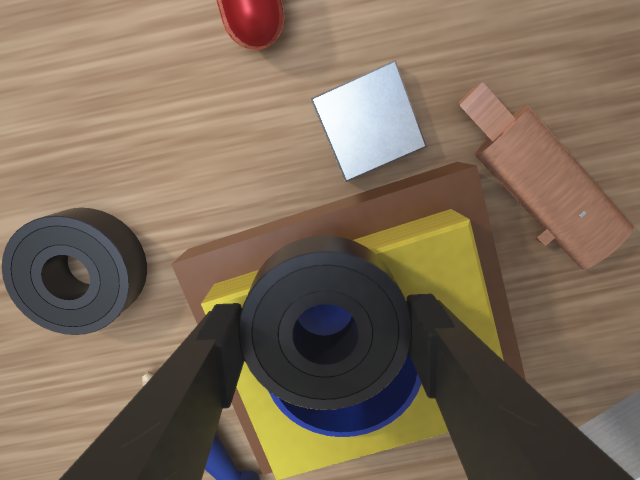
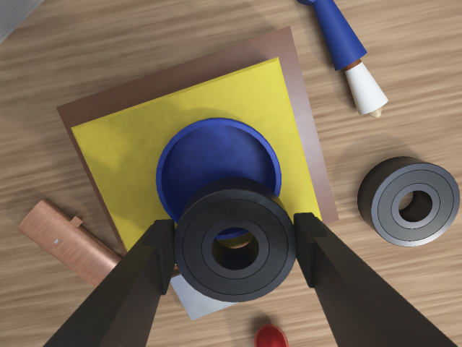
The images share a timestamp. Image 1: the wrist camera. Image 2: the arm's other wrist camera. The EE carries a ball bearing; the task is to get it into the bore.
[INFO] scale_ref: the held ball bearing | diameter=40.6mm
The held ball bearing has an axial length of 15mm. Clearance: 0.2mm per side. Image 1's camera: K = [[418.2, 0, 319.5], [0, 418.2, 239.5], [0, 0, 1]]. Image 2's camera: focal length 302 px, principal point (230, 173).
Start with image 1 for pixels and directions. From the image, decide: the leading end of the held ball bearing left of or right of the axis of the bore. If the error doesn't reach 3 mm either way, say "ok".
Left

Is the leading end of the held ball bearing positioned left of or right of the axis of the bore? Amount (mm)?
3.9 mm left

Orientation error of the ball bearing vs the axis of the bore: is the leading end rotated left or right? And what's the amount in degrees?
0 degrees

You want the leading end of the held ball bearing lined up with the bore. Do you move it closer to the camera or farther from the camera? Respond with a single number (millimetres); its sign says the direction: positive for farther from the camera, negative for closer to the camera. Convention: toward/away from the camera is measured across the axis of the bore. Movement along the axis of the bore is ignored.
18.6

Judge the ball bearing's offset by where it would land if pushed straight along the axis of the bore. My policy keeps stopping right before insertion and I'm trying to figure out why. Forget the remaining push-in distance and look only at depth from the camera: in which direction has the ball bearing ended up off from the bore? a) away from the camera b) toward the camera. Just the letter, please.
b

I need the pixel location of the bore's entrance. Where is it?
(344, 369)

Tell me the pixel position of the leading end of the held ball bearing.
(324, 309)

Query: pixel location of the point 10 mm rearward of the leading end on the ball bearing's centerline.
(325, 325)

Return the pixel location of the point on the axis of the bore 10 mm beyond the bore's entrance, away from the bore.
(346, 390)

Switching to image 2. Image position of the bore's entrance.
(218, 182)

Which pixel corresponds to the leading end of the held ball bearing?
(234, 229)

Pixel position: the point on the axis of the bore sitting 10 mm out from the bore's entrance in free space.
(217, 191)

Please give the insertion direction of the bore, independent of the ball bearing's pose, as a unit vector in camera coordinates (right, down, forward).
[-0.01, -0.25, 0.97]

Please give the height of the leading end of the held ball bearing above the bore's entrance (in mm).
0.1

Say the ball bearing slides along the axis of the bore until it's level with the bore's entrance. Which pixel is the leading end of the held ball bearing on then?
(234, 229)

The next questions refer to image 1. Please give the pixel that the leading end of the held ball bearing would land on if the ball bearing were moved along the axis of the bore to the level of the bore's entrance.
(324, 308)
